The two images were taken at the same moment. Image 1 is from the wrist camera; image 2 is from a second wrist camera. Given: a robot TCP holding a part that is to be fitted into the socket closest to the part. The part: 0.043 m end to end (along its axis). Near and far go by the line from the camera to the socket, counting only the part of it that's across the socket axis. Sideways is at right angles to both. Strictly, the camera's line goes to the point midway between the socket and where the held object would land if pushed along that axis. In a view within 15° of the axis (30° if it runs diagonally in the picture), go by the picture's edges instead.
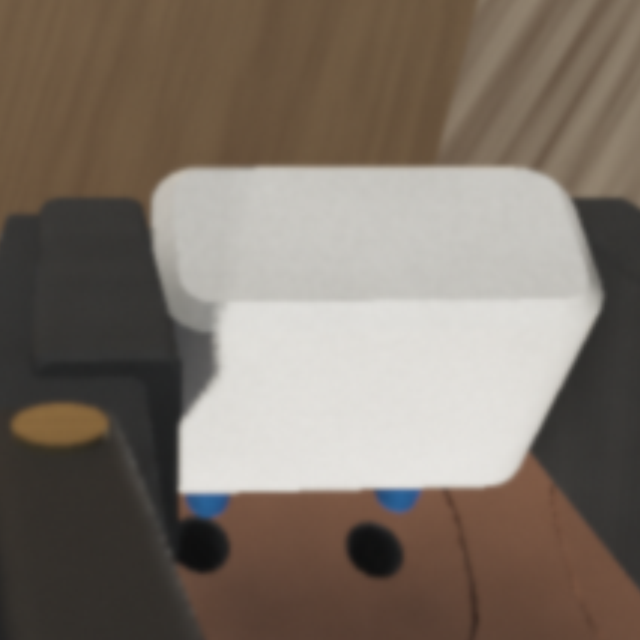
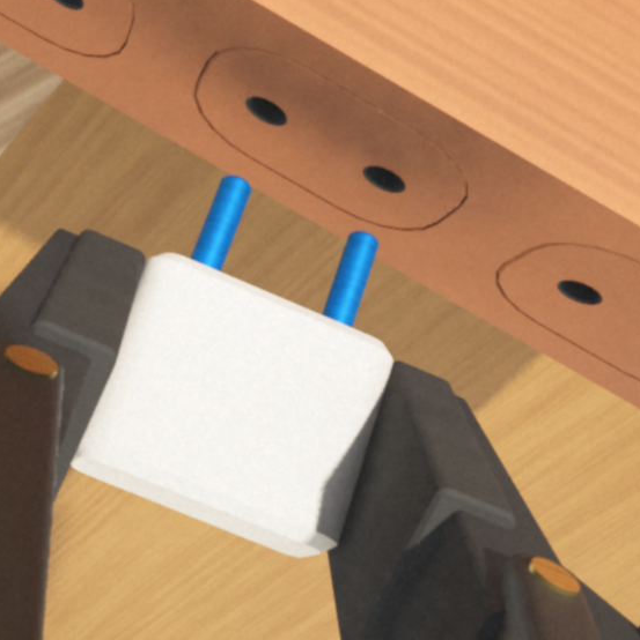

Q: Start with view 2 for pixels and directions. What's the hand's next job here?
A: Swing the part's back end 7 deg left, pivoting on its tip. Move the part 1.2 mm left. Then slide it straight in.

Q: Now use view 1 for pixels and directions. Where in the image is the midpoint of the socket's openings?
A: (288, 546)

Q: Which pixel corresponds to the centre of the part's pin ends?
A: (301, 496)

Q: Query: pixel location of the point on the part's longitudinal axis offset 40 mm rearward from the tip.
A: (371, 252)

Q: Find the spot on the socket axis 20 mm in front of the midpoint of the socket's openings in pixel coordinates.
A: (339, 445)

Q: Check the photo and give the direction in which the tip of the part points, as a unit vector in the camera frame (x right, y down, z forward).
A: [-0.07, 0.70, 0.71]

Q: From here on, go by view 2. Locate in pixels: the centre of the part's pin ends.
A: (301, 209)

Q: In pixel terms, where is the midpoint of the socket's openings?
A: (325, 145)

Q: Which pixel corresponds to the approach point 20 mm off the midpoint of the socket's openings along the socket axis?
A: (263, 264)

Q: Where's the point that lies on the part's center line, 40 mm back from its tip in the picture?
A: (201, 489)

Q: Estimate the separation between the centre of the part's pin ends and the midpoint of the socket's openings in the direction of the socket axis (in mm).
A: 10.2 mm

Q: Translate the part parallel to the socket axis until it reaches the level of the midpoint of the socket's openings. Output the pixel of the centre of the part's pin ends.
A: (332, 149)

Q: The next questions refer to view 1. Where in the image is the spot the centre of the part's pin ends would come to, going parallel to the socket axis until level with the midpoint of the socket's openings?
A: (277, 546)

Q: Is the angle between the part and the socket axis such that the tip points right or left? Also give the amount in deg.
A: right, 5 deg

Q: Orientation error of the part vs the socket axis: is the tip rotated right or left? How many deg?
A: right, 5 deg
